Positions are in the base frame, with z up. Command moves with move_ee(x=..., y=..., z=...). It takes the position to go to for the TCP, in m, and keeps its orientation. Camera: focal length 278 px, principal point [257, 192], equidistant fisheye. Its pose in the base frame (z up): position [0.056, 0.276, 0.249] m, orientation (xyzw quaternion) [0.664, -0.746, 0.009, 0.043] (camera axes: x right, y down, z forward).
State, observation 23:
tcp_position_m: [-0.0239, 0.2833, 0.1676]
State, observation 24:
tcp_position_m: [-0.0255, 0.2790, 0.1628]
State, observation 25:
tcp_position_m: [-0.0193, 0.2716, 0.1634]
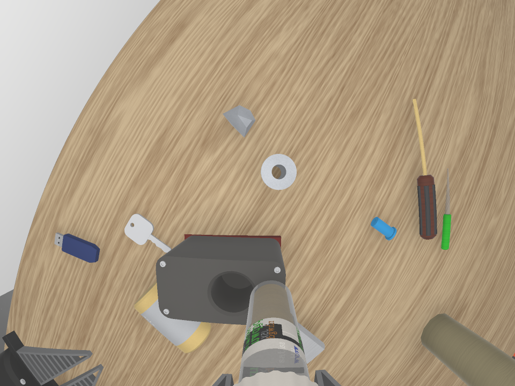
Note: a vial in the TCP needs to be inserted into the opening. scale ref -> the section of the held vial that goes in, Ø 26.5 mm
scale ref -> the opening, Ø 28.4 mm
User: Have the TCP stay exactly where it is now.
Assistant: move_ee(x=-0.0193, y=0.2716, z=0.1634)
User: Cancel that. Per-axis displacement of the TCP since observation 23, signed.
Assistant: [0.0046, -0.0117, -0.0042]
